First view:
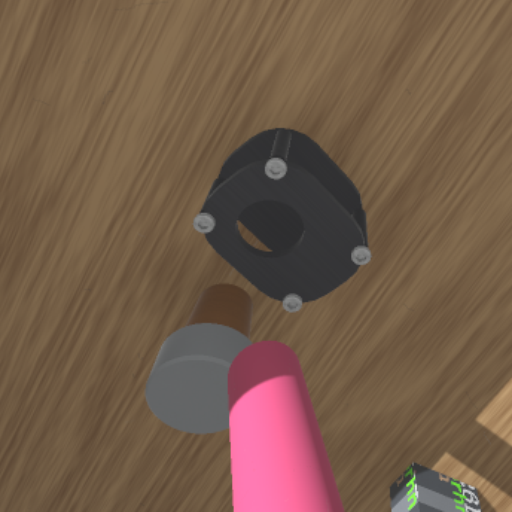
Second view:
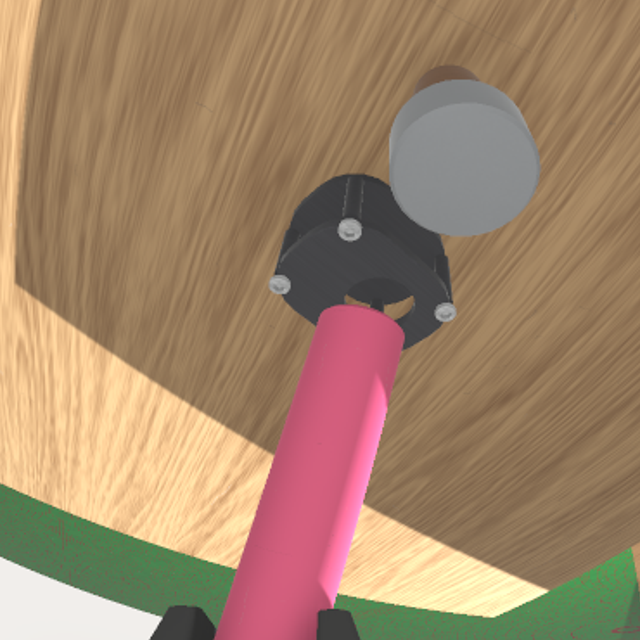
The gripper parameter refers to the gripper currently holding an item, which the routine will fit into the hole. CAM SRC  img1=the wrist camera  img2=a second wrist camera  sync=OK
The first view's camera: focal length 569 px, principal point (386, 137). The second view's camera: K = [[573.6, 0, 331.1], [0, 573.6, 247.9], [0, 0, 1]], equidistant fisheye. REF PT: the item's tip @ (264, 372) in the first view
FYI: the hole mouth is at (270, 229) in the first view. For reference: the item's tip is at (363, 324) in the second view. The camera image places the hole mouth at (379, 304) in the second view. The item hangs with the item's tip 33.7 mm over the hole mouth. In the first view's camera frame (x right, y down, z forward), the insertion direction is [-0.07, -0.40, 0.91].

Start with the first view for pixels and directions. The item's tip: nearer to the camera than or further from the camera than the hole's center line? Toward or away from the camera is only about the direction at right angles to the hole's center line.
further

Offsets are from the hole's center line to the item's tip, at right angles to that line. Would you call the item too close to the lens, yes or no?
No

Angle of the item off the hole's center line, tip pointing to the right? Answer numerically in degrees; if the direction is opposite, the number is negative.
-9

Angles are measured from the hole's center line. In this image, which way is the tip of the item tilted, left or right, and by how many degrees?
Left, 9 degrees

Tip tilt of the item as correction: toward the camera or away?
As correction, the tip should be tilted 19° toward the camera.

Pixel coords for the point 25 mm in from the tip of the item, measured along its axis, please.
(273, 425)

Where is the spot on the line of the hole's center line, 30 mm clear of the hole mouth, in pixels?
(256, 291)

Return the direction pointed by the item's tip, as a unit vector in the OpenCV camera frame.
[-0.29, -0.10, 0.95]

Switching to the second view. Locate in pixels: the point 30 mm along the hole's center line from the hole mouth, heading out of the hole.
(375, 382)

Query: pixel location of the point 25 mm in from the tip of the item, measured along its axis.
(333, 426)

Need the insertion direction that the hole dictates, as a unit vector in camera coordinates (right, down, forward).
[0.09, -0.60, 0.79]

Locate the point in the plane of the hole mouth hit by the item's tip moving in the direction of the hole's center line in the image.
(369, 236)

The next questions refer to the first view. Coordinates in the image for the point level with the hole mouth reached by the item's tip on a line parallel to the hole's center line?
(277, 294)

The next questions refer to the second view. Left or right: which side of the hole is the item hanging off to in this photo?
left

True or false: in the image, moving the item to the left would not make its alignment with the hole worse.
False
